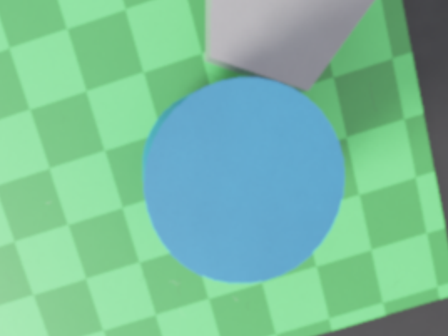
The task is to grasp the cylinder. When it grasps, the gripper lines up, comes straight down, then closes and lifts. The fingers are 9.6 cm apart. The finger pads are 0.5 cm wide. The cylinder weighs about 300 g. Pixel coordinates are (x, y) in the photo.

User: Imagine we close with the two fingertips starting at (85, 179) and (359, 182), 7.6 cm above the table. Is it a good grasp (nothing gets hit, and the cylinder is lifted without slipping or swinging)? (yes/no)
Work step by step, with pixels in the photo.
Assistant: Way in: clear.
The fingers overlap it by 3.5 cm from their tips.
Width at the pads: 6.1 cm
Once gripped, the pads press on it head-on.
Weight: about 300 g
Center of mass: (226, 172), 0.4 cm horizontally from the middle of where it's gripped
The pads can hold that.
Answer: yes
